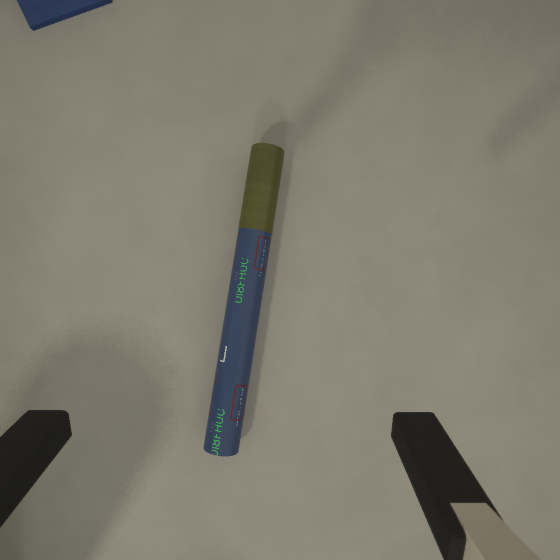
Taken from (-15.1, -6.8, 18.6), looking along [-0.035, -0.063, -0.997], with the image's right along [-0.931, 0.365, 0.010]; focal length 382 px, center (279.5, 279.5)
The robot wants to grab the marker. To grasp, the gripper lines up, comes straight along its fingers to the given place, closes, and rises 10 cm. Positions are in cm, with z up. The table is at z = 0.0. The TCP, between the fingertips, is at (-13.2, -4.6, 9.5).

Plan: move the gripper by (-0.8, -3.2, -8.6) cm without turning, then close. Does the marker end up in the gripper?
Yes.
